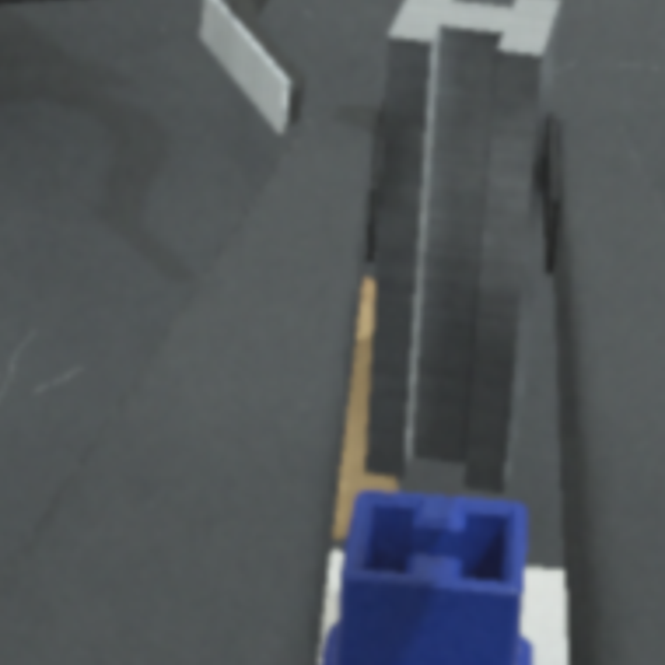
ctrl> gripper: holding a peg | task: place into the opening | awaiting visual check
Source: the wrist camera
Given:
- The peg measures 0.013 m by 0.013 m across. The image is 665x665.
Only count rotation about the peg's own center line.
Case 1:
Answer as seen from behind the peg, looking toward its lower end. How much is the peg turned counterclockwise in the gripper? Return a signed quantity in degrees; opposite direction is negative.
-8
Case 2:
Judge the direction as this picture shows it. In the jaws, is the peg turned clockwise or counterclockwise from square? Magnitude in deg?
8° clockwise
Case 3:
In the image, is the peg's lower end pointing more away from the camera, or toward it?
Away
